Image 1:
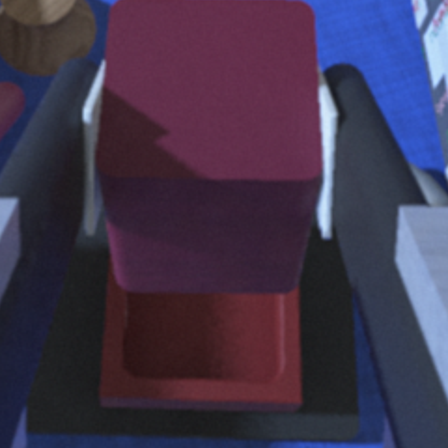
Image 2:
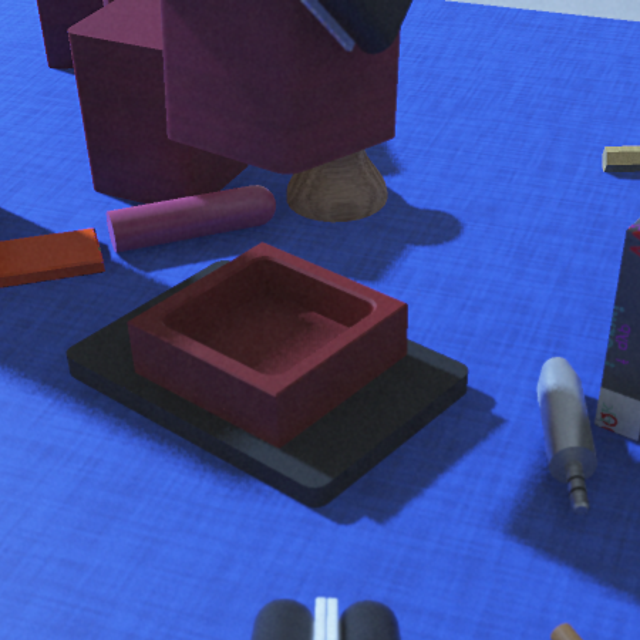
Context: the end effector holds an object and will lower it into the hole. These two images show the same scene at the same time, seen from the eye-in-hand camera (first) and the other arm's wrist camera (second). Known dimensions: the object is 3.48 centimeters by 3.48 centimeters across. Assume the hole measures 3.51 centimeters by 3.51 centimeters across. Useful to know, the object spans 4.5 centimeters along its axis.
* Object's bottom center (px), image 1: (208, 208)
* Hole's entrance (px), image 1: (203, 297)
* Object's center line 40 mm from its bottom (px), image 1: (210, 98)
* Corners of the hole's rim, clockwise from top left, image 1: (131, 219), (279, 225), (281, 381), (121, 376)
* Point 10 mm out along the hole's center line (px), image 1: (206, 286)
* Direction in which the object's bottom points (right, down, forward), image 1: [-0.01, 0.61, 0.79]
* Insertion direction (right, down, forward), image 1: [-0.06, 0.50, 0.86]
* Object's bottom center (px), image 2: (282, 136)
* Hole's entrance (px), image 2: (268, 311)
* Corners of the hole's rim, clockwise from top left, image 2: (155, 318), (263, 254), (380, 304), (274, 377)
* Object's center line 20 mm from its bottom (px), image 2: (282, 32)
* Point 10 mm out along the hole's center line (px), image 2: (265, 271)
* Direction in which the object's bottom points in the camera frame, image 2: [-0.02, 0.81, 0.58]
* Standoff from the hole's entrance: 3.69 cm
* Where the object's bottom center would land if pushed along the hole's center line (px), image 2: (289, 293)
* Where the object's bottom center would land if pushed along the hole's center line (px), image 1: (199, 259)
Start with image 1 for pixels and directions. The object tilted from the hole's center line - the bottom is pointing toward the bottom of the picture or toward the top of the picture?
Down
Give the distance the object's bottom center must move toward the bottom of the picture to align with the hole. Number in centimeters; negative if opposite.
0.85
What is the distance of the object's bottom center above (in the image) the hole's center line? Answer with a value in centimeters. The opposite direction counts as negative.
0.85
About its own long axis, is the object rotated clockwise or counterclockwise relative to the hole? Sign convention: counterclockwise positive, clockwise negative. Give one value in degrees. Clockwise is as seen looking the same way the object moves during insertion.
0.0
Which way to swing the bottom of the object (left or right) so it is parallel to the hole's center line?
Left
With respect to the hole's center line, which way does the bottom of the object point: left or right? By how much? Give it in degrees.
Right, 3.0 degrees
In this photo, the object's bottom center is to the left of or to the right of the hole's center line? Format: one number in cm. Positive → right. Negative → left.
-0.11
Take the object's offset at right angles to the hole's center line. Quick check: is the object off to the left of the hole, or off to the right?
It's off to the left.
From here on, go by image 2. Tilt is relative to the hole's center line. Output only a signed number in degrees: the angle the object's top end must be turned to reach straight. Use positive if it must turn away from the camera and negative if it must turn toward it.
-7.6
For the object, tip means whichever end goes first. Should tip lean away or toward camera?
away
